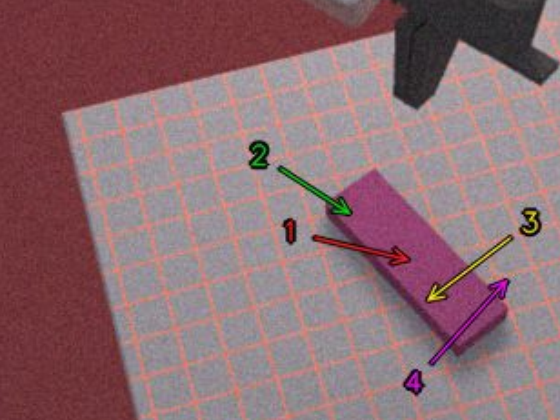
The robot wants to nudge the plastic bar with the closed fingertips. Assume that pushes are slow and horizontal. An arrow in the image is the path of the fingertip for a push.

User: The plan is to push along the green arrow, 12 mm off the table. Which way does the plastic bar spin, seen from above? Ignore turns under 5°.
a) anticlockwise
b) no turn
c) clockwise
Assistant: b
